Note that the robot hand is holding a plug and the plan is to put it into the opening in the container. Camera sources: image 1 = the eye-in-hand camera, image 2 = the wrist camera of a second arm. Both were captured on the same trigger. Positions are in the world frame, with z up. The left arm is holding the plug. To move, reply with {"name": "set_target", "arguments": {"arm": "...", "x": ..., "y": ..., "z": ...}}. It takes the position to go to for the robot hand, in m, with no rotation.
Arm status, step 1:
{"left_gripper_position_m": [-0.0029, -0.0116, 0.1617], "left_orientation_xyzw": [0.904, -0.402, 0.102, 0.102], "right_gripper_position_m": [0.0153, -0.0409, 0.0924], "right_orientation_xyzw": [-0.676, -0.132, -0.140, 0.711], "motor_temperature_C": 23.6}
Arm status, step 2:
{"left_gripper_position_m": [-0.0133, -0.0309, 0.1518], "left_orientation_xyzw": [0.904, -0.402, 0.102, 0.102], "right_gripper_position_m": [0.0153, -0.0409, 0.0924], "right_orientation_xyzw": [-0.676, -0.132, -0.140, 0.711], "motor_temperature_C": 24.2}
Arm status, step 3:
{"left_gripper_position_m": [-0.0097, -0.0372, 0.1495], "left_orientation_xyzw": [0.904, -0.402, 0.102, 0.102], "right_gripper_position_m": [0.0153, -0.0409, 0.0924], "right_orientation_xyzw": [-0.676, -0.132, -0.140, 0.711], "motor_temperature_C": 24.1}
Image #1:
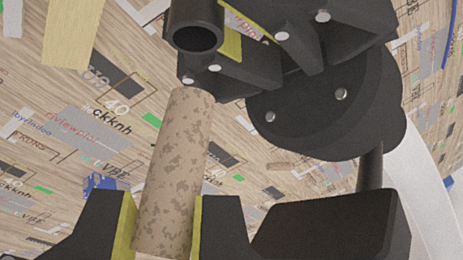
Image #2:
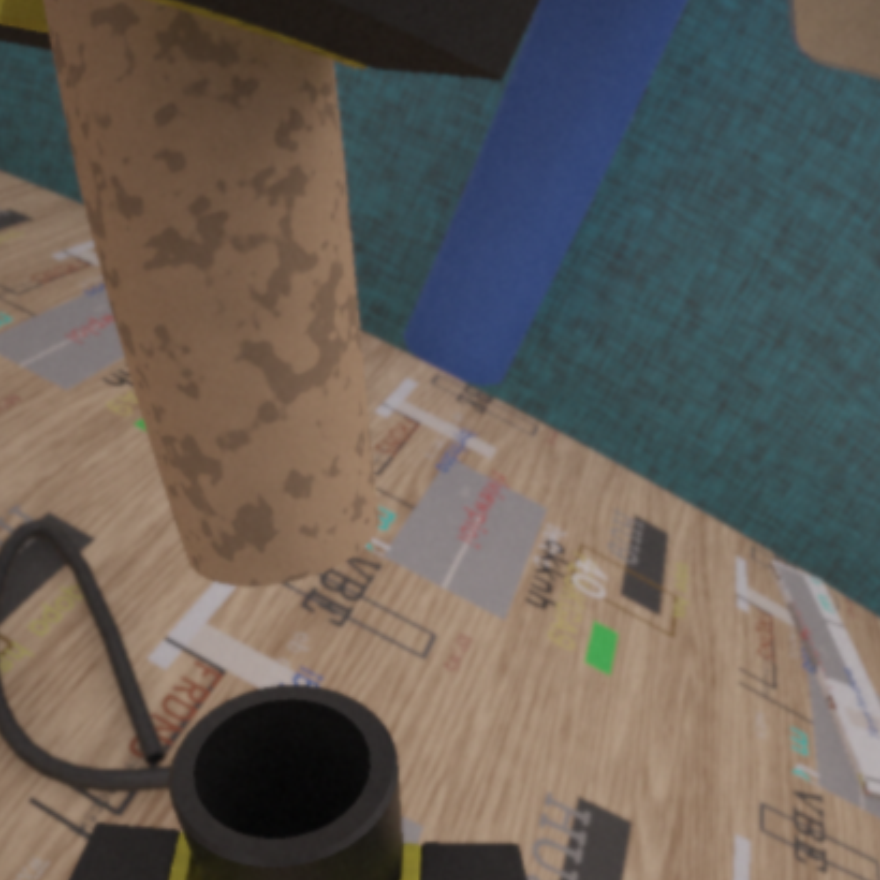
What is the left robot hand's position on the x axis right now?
-0.0097 m

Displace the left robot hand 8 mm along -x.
{"name": "set_target", "arguments": {"arm": "left", "x": -0.0177, "y": -0.0372, "z": 0.1495}}

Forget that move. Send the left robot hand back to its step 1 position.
{"name": "set_target", "arguments": {"arm": "left", "x": -0.0029, "y": -0.0116, "z": 0.1617}}
